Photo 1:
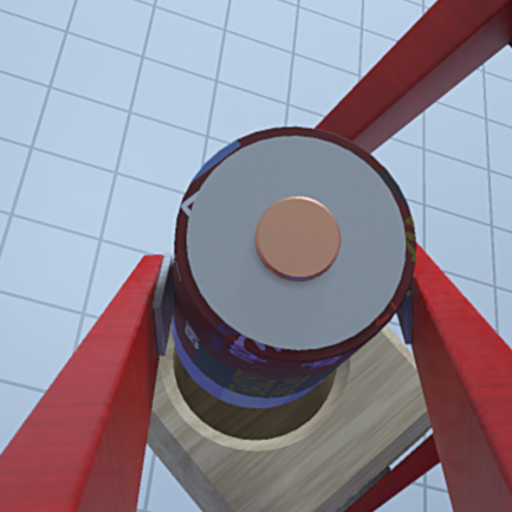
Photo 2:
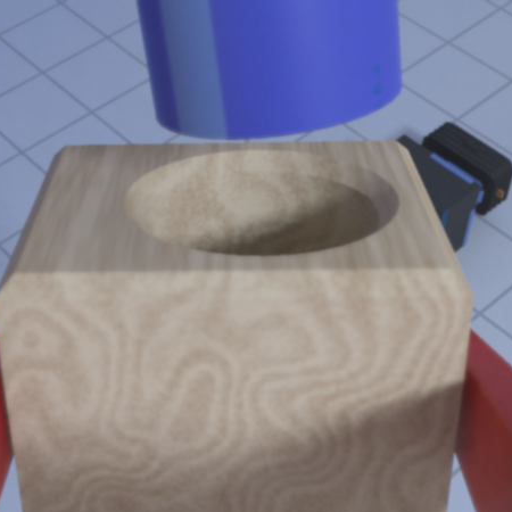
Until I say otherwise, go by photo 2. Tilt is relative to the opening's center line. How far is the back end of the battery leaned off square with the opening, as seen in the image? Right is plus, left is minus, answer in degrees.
-7°

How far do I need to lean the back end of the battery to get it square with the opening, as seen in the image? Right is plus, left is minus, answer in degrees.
7°

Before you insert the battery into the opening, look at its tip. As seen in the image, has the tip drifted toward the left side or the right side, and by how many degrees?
The right side, 7 degrees

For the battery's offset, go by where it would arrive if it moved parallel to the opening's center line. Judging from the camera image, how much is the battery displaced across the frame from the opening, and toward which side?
1.8 mm toward the right

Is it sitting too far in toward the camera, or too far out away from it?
Too far in toward the camera

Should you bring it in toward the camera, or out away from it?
Out away from it

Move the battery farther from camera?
Yes

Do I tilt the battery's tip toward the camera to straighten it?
No.

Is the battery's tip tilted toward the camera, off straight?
Yes.

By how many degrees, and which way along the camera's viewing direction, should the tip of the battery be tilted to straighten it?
2° away from the camera
